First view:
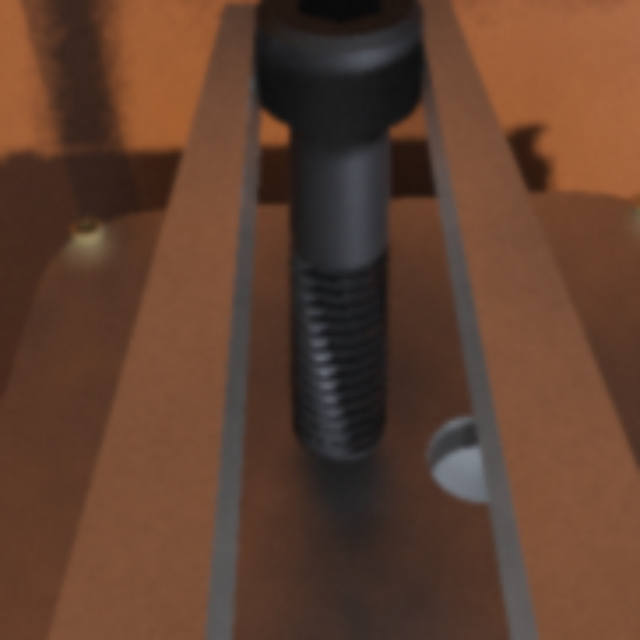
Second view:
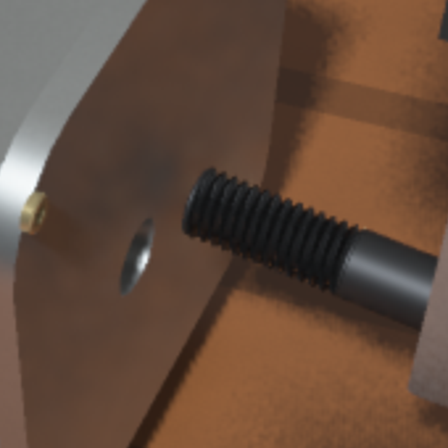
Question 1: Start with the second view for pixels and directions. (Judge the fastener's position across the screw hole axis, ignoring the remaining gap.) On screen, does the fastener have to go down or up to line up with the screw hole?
Down

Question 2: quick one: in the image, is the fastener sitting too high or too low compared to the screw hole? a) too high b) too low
a

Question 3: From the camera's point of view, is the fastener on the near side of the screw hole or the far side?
The far side.

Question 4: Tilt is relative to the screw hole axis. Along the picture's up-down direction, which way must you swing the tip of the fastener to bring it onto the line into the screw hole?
Downward

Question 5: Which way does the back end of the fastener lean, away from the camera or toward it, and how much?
Toward the camera, 1.7 degrees.
